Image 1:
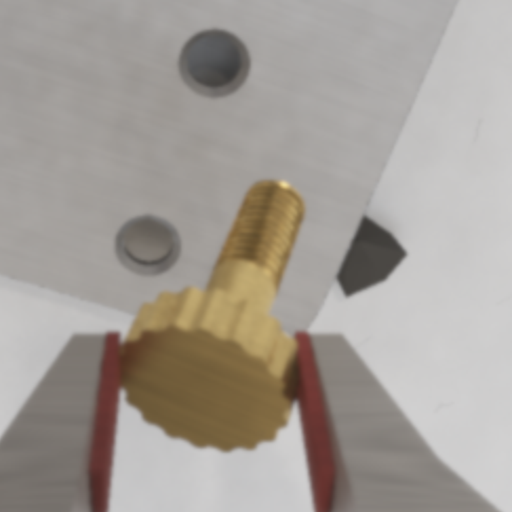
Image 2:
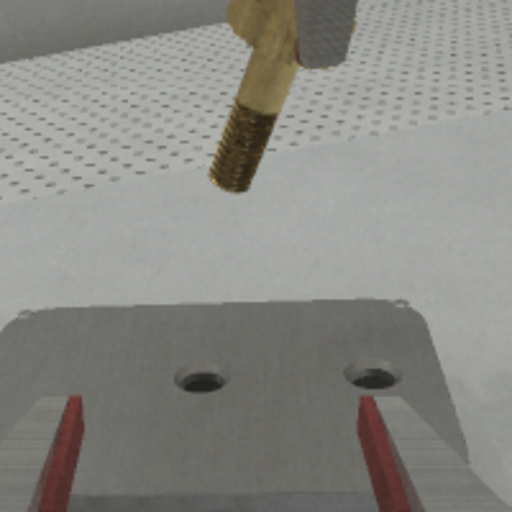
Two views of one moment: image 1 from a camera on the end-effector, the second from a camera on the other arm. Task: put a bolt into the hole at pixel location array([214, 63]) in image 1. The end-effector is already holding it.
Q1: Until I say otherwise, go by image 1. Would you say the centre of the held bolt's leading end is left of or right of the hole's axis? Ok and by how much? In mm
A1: 6.7 mm right
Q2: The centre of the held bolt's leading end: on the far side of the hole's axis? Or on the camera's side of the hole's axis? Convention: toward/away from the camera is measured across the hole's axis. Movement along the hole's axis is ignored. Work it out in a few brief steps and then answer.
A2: Image 1: tip at (275, 203), hole at (214, 63)
Image 2: tip at (228, 181), hole at (202, 377)
Let g be the gap along the axis, d the offset away from image 1's camera, and s the offset to the right in image 1
s ≈ 6.7 mm
In image 1 it looks 22.3 mm out along the axis: 0.25 g + 0.97 d - 0.06 s = 22.3
In image 2 it looks 42.4 mm out along the axis: 0.85 g + 0.21 d + 0.48 s = 42.4
Solving: g = 43.1 mm, d = 12.3 mm
Answer: far side
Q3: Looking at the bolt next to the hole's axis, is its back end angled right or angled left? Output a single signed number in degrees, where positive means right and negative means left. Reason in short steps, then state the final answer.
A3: Tip at (275, 203)
30 mm back along its center line: (222, 338)
If it were straight, that would be at (292, 290)
The difference has a component of 77.1 px left
At about 7.53 px/mm, that's 77.1 / 7.53 = 10.2 mm
Its back end leans asin(10.2 / 30) = 20° that way, so its tip points right
Answer: -20
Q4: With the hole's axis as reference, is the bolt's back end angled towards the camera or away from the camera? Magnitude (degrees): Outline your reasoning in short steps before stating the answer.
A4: Tip at (275, 203)
30 mm back along its center line: (222, 338)
If it were straight, that would be at (292, 290)
The difference has a component of 46.8 px away from the camera
At about 6.66 px/mm, that's 46.8 / 6.66 = 7.0 mm
Its back end leans asin(7.0 / 30) = 13° that way, so its tip points towards the camera
Answer: 13° away
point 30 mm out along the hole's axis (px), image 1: (218, 109)
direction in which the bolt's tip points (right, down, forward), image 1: [0.30, -0.72, 0.63]
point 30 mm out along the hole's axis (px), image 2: (194, 259)
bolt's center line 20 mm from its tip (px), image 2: (260, 98)
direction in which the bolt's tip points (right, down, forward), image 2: [-0.31, 0.64, 0.71]
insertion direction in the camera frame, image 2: [0.06, 0.81, 0.58]
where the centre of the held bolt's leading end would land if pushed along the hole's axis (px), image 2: (235, 351)
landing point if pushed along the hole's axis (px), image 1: (258, 120)
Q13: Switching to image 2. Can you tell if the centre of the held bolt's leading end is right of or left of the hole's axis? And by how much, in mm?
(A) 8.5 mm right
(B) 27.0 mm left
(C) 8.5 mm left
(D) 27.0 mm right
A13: A
